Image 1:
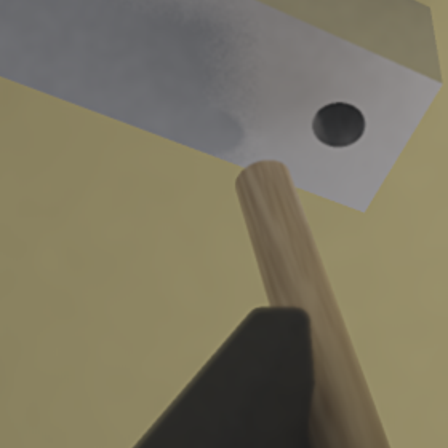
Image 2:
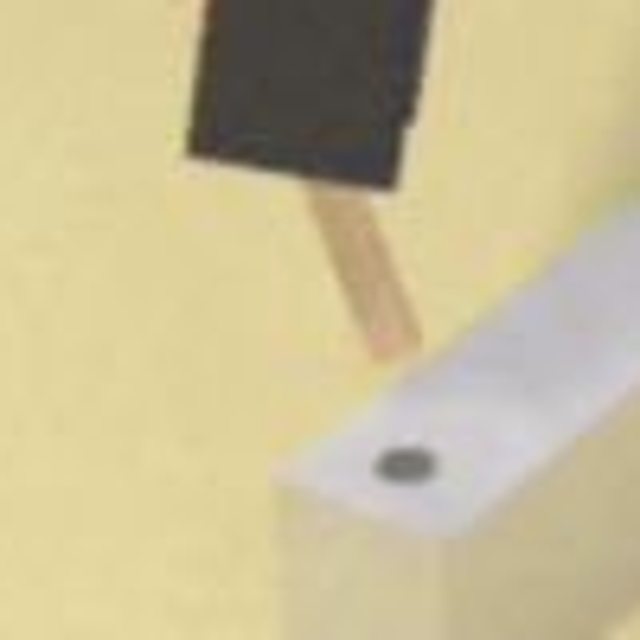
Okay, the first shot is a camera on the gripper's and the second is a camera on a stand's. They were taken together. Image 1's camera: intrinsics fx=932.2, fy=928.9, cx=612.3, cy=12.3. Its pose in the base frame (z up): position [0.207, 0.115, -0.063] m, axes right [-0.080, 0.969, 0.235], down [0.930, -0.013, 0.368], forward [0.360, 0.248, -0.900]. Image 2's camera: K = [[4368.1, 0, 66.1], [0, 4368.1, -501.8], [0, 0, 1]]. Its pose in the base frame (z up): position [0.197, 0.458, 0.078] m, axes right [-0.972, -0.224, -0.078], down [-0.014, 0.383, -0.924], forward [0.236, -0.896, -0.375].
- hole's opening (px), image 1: [338, 125]
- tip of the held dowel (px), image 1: [262, 180]
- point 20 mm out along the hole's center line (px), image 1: [333, 218]
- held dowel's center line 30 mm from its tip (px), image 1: [333, 395]
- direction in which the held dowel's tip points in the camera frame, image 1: [-0.48, -0.50, 0.72]
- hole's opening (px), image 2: [406, 465]
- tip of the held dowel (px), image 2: [394, 341]
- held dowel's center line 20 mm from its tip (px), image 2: [338, 201]
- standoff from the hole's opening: 8.6 mm
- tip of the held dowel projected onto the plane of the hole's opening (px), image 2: [398, 416]
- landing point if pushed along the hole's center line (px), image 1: [270, 142]
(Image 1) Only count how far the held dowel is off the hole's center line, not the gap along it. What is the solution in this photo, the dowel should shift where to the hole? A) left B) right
B
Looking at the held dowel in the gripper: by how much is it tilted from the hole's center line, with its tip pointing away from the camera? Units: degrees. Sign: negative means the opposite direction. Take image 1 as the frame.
-8
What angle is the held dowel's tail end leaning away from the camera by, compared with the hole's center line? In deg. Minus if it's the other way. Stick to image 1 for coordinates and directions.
8
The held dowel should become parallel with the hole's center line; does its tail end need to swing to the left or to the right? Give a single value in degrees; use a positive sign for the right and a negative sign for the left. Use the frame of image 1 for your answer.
-17
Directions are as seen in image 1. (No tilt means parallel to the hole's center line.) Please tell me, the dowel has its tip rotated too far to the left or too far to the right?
Too far to the left.
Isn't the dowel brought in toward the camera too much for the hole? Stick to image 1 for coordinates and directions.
No
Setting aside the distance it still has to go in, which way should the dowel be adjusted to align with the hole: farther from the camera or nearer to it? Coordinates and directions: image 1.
Nearer
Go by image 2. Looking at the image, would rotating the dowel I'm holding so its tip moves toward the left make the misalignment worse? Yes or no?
No
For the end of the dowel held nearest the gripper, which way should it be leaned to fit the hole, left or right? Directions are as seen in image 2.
right
